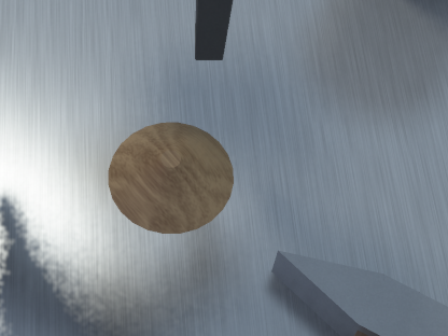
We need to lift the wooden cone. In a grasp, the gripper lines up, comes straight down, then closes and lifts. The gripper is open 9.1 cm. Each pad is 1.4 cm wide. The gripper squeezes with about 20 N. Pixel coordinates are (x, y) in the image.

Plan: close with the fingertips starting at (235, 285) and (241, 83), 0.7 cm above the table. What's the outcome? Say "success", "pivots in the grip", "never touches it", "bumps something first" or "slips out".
never touches it
